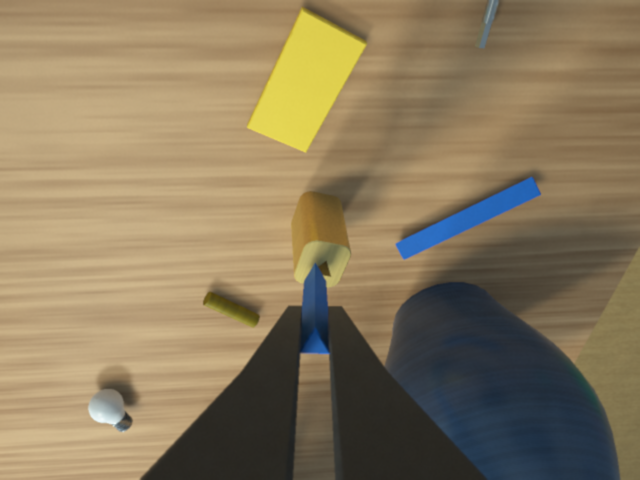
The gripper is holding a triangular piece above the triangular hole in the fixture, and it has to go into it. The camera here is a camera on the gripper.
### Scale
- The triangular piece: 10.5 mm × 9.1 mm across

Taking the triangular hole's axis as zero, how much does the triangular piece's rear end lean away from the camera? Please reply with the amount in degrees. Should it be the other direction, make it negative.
-27

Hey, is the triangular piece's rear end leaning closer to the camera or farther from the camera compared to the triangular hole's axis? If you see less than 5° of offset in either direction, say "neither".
Closer

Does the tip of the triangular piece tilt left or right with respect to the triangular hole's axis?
Right

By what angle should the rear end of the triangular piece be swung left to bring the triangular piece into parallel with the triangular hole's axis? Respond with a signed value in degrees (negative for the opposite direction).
-2

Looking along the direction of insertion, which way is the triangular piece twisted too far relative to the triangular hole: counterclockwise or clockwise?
counterclockwise

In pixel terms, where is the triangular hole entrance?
[322, 270]

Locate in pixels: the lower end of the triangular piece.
[315, 274]

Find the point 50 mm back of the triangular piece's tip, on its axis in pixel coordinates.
[314, 313]

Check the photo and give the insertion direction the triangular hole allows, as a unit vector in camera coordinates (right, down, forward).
[-0.08, -0.63, 0.77]

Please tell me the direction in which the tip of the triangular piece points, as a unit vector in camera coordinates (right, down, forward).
[-0.01, -0.22, 0.98]

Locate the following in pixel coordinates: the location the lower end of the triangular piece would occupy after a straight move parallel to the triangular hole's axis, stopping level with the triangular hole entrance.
[314, 270]

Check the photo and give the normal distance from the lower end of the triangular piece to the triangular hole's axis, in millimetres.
3.6 mm
